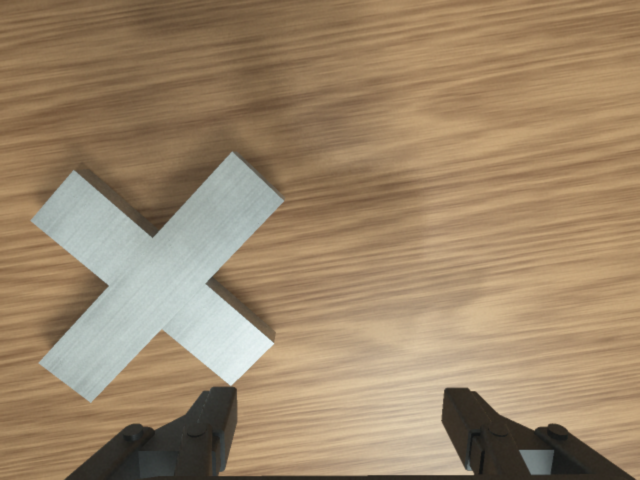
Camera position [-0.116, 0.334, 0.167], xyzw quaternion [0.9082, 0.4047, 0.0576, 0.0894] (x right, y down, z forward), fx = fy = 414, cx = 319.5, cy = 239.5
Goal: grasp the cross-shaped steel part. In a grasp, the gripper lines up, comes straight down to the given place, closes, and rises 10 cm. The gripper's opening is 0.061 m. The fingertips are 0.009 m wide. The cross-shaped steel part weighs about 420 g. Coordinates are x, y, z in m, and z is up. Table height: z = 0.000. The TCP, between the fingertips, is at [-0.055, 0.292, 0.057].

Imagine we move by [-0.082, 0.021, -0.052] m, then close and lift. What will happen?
It slips out as the fingers close.

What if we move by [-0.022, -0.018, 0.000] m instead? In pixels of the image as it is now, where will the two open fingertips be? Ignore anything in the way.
[140, 392] and [349, 393]

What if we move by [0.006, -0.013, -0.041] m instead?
[241, 374] and [393, 374]

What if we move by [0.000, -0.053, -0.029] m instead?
[148, 443] and [310, 443]
